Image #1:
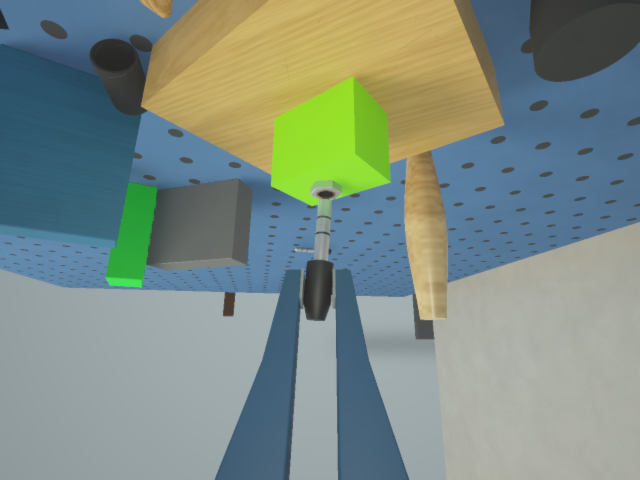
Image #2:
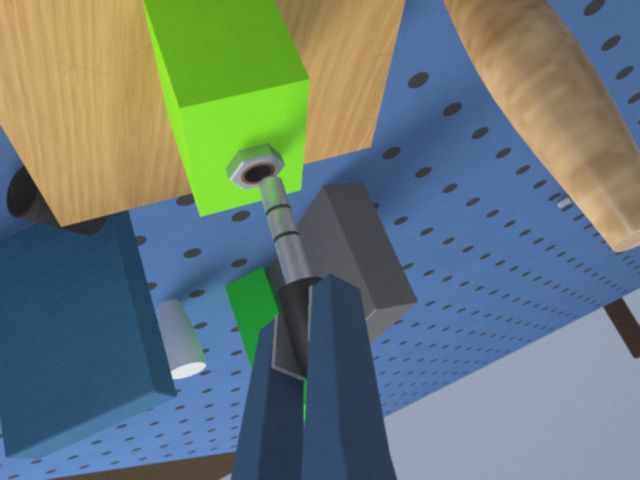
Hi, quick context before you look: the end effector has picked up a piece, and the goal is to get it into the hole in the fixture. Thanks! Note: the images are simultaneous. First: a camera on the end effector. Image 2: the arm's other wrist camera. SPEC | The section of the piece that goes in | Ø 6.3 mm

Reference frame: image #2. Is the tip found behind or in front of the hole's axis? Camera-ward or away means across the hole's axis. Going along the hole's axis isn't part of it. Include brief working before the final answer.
Image #2: tip at (269, 180), hole at (258, 173)
Image #1: tip at (325, 200), hole at (325, 194)
Let g be the gap along the axis, d the offset away from image #2's camera, and s the offset to the right in image #2
s ≈ 2.0 mm
In image #2 it looks 2.5 mm out along the axis: 0.84 g + 0.54 d = 2.5
In image #1 it looks -0.2 mm across the axis (right is positive): -0.66 d + 0.75 s = -0.2
Solving: g = 1.3 mm, d = 2.6 mm
Answer: behind
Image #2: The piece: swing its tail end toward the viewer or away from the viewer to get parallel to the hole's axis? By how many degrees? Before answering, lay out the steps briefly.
If it were straight, the piece would be seen about 58° from end-on
It's seen about 60° from end-on
Its tail end leans 60 - 58 = 2° away from the viewer, so its tip points toward the viewer
Answer: toward, 2°
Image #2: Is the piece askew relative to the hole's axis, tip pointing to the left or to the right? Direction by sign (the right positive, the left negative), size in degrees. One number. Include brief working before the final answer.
Tip at (269, 180)
30 mm back along its center line: (301, 287)
If it were straight, that would be at (309, 283)
The difference has a component of 8.9 px to the left
At about 4.31 px/mm, that's 8.9 / 4.31 = 2.1 mm
Its tail end leans asin(2.1 / 30) = 4° that way, so its tip points to the right
Answer: 4
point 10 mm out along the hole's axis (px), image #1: (325, 215)
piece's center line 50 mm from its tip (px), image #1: (316, 310)
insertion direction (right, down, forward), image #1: [0.00, -0.96, 0.29]
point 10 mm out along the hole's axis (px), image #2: (270, 206)
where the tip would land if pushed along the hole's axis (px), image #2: (267, 175)
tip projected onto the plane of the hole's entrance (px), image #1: (325, 197)
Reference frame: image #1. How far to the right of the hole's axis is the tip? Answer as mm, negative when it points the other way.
-0.2
